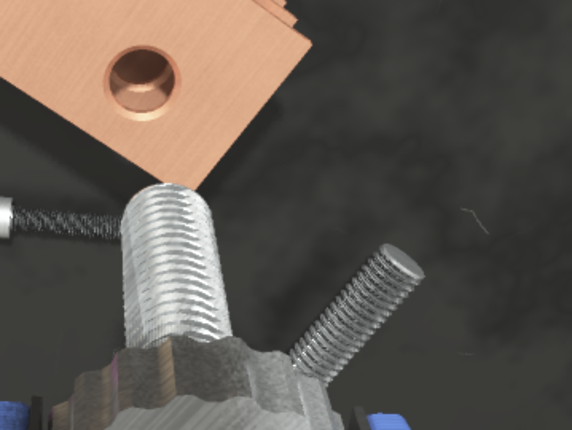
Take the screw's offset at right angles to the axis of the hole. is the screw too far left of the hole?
no
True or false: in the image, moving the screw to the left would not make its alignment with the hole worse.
True
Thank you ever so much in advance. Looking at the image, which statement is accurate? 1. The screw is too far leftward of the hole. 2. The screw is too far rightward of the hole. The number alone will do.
2
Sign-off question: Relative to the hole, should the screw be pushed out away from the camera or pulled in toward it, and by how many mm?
Out away from the camera, 2.0 mm
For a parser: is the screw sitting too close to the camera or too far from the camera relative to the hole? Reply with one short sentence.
It is too close to the camera.
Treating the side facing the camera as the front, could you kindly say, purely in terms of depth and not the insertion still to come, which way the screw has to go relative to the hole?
Toward the back
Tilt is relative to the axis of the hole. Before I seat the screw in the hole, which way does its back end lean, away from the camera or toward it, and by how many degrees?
Away from the camera, by 5.0 degrees.
